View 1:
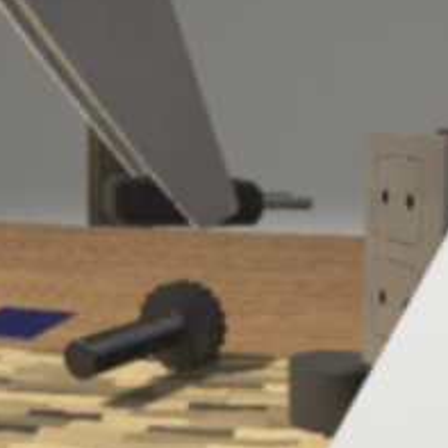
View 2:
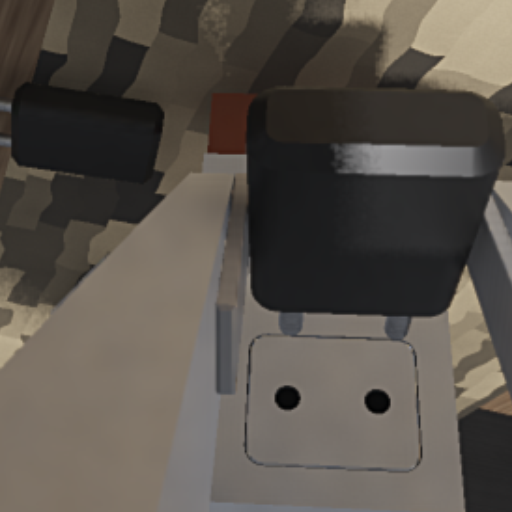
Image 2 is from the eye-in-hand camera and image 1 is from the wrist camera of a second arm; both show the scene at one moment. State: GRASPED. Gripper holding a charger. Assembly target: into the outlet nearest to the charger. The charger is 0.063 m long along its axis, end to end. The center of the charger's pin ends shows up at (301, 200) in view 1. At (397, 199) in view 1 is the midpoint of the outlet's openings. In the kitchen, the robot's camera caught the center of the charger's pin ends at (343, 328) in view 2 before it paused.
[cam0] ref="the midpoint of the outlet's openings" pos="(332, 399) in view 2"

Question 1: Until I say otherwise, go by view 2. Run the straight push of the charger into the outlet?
Yes. It's lined up and straight, so guide it straight in.
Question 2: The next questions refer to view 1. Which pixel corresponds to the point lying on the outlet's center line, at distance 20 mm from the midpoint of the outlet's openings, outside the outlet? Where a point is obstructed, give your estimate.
(343, 199)
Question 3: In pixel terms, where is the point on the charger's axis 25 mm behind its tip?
(227, 200)
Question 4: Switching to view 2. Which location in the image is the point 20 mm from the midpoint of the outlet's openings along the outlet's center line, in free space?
(337, 362)
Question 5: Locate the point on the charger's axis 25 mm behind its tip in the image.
(353, 262)
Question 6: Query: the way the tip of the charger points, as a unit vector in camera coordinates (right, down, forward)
[0.03, 0.57, 0.82]
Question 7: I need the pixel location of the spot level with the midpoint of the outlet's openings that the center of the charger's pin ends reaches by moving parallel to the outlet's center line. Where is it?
(332, 399)
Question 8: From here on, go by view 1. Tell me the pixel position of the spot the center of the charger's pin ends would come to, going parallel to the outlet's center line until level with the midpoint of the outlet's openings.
(397, 199)
